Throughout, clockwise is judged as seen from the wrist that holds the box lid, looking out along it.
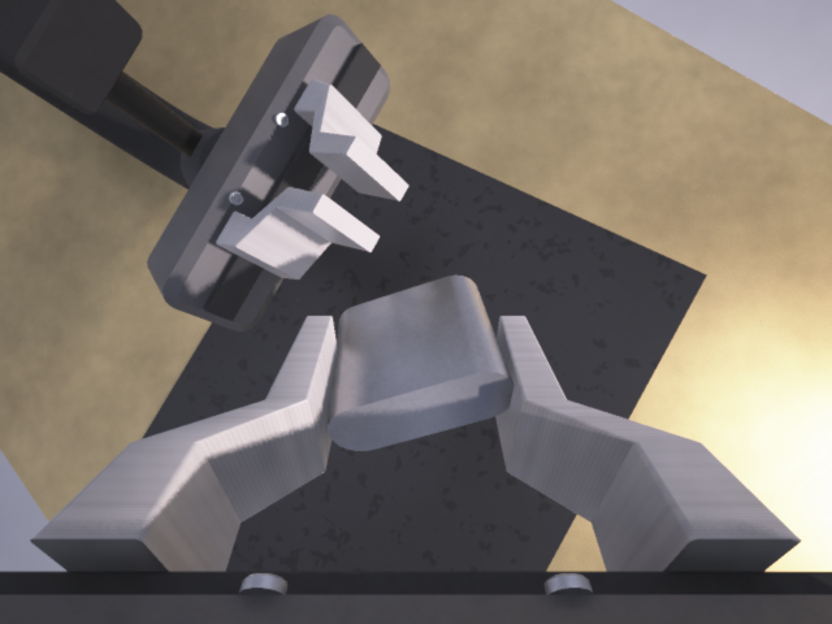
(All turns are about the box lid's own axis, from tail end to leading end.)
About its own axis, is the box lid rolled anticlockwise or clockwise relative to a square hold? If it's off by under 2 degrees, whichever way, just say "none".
Anticlockwise

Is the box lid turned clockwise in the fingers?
No
